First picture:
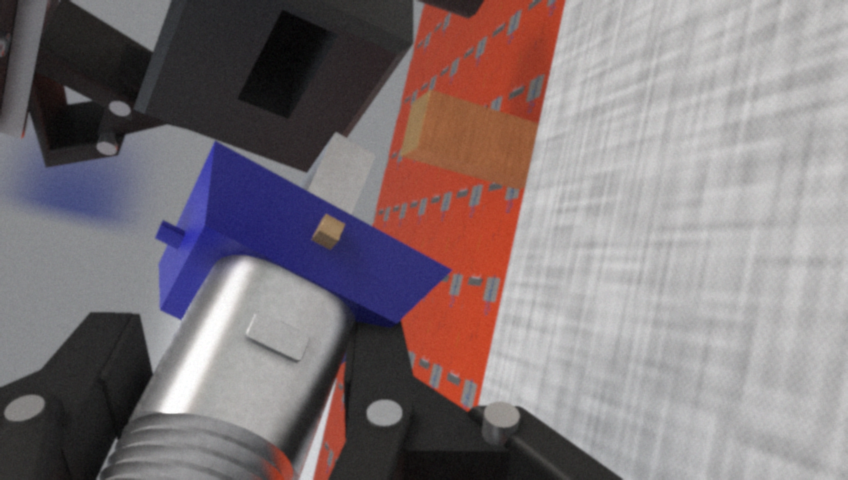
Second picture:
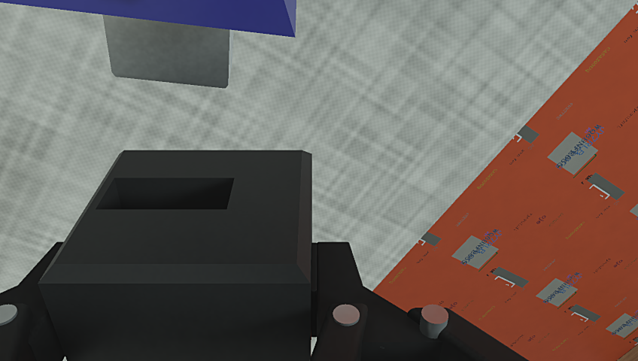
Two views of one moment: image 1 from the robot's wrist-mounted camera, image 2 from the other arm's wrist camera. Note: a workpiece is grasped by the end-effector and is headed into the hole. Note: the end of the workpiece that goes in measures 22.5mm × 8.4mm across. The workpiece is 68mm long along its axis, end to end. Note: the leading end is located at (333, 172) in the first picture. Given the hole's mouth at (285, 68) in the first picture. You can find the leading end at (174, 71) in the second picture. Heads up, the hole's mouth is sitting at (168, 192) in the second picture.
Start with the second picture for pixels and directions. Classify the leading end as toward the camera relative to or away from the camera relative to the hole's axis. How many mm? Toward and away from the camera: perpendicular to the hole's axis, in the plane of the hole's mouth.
Away, 12.0 mm

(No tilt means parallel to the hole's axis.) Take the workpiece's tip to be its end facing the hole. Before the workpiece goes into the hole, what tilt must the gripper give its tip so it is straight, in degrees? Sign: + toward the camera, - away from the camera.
+15°

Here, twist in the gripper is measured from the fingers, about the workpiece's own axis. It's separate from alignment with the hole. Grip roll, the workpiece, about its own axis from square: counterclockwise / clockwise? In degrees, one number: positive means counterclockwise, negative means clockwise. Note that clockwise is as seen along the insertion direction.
-27

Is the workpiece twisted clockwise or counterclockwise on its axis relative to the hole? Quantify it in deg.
Counterclockwise, 1°

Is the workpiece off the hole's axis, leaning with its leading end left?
Yes

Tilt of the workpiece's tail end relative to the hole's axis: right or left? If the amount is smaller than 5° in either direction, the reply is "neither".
neither
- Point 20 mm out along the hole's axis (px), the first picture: (273, 139)
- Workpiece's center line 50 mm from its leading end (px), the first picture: (227, 408)
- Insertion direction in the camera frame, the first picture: [0.00, -0.80, 0.60]
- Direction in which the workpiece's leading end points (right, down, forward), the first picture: [0.26, -0.78, 0.57]
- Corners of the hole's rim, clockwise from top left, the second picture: (114, 177), (234, 177), (226, 209), (95, 209)
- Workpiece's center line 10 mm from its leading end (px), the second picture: (172, 27)
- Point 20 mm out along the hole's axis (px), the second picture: (151, 102)
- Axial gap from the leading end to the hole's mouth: 21.2 mm
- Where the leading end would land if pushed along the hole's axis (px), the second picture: (188, 160)
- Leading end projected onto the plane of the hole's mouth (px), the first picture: (340, 97)

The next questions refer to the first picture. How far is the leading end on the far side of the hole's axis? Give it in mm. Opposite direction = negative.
+5.4

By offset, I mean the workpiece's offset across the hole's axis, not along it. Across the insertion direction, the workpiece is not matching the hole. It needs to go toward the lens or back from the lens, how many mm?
Toward the lens, 5.4 mm.
